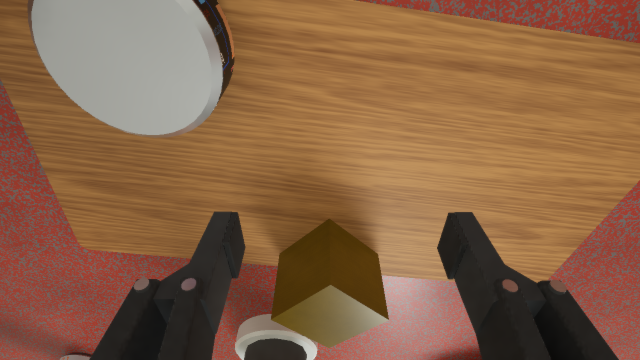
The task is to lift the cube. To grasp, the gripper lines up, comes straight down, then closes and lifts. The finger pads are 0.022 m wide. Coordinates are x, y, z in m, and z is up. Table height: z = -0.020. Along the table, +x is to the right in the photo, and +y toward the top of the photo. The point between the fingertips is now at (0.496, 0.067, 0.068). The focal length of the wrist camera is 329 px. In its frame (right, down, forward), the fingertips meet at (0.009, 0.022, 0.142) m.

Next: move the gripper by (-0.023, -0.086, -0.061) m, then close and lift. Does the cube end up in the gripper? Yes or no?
No

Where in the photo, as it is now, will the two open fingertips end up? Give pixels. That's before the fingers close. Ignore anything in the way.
(244, 250) and (360, 250)

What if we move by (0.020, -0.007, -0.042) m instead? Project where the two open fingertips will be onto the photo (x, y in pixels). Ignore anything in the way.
(296, 182) and (454, 182)

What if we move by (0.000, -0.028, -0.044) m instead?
(263, 207) and (409, 208)

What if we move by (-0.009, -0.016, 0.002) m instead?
(227, 257) and (416, 258)

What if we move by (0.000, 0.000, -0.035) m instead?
(255, 179) and (422, 180)

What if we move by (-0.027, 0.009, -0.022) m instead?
(191, 181) and (375, 181)

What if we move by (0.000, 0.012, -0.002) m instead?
(238, 206) and (447, 206)

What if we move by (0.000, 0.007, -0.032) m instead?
(252, 172) and (426, 173)

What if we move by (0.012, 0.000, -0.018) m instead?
(275, 202) and (457, 202)
